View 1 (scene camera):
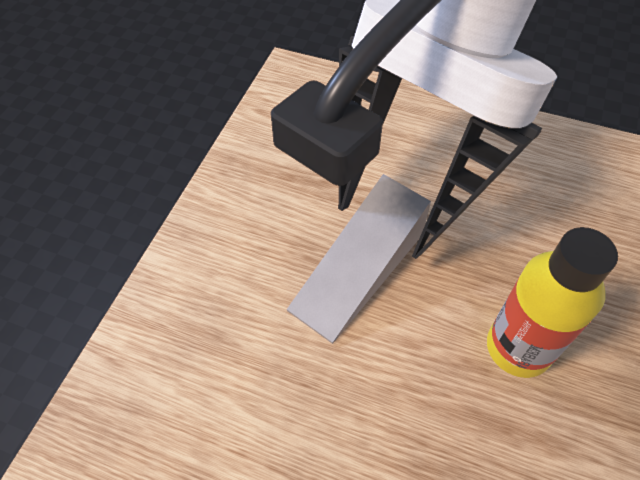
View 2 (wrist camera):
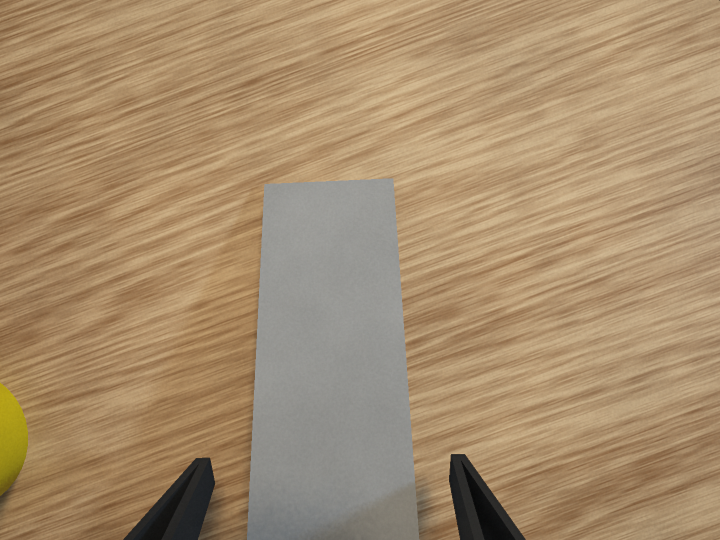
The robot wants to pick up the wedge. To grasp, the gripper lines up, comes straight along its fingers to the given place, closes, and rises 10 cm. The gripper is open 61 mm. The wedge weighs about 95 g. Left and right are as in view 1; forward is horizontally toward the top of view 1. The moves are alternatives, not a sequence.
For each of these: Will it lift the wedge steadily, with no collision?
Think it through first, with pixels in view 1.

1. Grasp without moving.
Open fingertips: (345, 209) and (414, 254)
Their height above the table: 26 mm
Way in: clear.
The fingers overlap it by 11 mm from their tips.
Width at the pads: 40 mm
Once gripped, the pads press on it head-on.
Weight: about 95 g
Center of mass: (371, 245)
The pads can hold that.
Answer: Yes.

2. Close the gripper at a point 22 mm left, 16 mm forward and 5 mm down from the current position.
Open fingertips: (316, 196) and (381, 238)
Their height above the table: 22 mm
Way in: a finger hits the wedge at (392, 218).
Answer: No.

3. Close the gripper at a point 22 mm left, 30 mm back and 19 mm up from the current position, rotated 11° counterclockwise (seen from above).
Open fingertips: (310, 234) and (393, 272)
Their height above the table: 45 mm
Way in: clear.
Between the pads: nothing. They close 30 mm short of it.
Answer: No.

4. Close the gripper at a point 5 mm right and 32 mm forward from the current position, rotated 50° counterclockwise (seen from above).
Open fingertips: (343, 201) and (423, 189)
Their height above the table: 26 mm
Way in: clear.
The fingers overlap it by 18 mm from their tips.
They meet a corner or a slope.
That's too steep for friction to hold.
Answer: No.

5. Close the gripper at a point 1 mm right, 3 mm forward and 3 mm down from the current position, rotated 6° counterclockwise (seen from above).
Open fingertips: (343, 211) and (417, 249)
Their height above the table: 23 mm
Way in: clear.
The fingers overlap it by 18 mm from their tips.
Width at the pads: 41 mm
Once gripped, the pads press on it about 5° from head-on.
Weight: about 95 g
Center of mass: (371, 245)
The pads can hold that.
Answer: Yes.

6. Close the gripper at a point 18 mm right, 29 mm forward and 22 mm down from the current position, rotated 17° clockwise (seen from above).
Open fingertips: (374, 189) and (422, 242)
Their height above the table: 4 mm
Way in: clear.
The fingers overlap it by 25 mm from their tips.
They meet a corner or a slope.
That's too steep for friction to hold.
Answer: No.
